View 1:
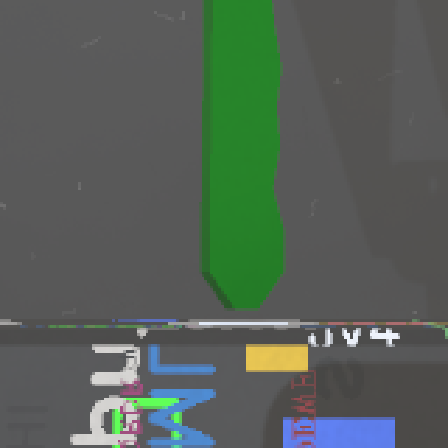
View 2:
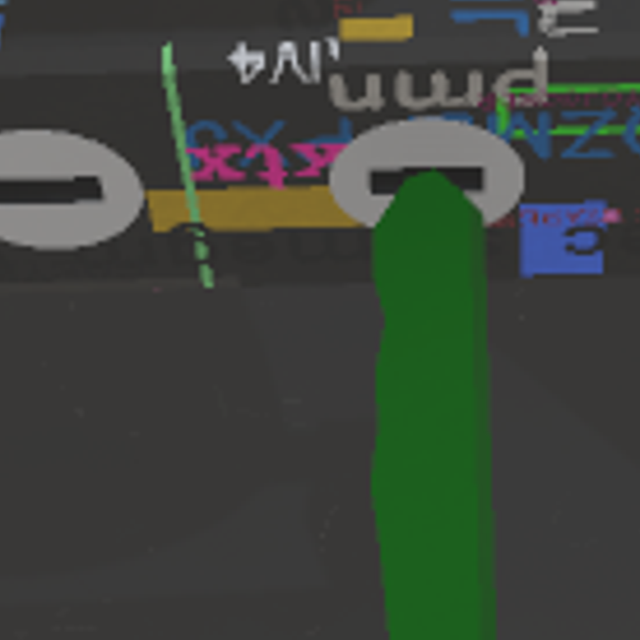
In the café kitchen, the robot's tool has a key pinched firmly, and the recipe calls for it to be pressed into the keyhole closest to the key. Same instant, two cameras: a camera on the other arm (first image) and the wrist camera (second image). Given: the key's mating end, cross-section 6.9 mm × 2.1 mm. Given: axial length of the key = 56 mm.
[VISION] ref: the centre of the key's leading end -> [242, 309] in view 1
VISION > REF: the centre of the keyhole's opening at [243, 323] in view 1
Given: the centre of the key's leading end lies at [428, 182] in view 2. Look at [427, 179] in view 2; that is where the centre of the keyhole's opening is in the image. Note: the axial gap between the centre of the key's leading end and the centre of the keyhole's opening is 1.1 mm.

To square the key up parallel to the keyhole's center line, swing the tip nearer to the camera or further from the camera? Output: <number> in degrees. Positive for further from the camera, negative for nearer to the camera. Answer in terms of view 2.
0
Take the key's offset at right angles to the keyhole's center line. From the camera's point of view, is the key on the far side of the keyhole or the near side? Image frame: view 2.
The near side
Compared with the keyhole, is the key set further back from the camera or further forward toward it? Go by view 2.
Further forward
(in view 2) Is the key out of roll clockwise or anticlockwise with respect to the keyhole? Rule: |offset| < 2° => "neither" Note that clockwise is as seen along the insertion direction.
anticlockwise
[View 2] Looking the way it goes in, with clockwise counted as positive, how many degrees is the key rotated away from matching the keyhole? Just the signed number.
-25
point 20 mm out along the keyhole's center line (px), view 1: [244, 85]
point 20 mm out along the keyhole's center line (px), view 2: [428, 464]
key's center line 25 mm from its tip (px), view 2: [430, 556]
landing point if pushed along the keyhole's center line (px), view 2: [428, 168]
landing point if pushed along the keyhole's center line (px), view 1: [242, 324]
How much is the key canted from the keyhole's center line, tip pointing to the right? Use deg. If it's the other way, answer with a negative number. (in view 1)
0
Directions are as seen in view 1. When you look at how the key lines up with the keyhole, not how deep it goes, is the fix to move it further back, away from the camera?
Yes
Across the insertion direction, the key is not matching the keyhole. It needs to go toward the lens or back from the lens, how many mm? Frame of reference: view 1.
Back from the lens, 1.3 mm.
